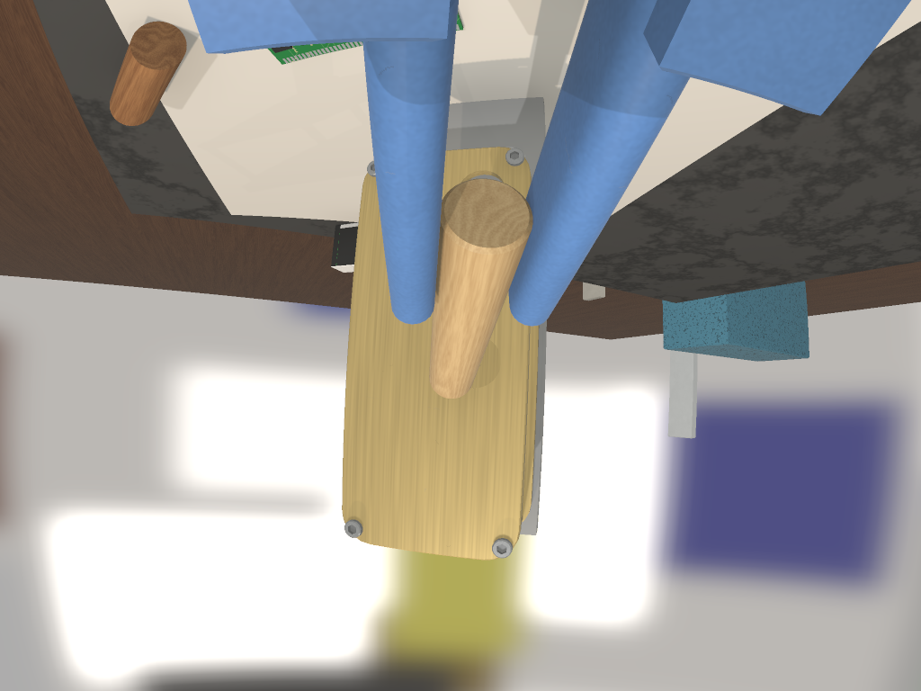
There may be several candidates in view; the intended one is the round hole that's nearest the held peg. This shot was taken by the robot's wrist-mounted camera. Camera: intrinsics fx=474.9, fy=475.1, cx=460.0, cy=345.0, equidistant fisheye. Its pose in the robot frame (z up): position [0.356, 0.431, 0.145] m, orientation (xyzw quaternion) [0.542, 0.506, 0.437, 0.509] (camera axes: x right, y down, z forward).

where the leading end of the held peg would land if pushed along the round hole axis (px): x=455, y=378

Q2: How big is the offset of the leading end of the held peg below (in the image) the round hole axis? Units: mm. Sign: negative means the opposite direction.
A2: +5.6
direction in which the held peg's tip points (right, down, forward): [-0.08, 0.34, 0.94]
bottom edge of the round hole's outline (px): x=475, y=388
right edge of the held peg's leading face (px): x=470, y=379
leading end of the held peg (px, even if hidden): x=451, y=377

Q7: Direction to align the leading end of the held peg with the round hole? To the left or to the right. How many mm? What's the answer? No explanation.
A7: right, 6.8 mm

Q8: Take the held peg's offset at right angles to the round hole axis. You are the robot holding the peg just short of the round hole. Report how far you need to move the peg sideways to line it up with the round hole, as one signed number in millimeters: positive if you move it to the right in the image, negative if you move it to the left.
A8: +6.8 mm
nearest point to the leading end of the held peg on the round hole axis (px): x=471, y=360
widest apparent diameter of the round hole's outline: 52 px
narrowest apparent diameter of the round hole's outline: 51 px

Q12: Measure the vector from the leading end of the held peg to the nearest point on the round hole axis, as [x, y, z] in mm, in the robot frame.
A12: [-0.8, 6.5, -5.8]

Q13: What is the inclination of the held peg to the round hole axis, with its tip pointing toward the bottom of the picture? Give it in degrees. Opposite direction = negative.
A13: +14

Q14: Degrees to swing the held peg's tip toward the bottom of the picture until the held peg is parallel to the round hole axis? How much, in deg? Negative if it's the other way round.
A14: -14

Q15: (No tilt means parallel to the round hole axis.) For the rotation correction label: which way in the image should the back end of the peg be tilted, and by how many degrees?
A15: Left, 17°

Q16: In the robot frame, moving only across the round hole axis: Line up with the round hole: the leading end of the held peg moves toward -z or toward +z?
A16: -z

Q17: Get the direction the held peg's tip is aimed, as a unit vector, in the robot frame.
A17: [0.95, -0.17, 0.25]
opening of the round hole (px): x=475, y=361
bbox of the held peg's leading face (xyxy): [431, 359, 470, 396]
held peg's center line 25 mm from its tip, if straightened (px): x=428, y=374
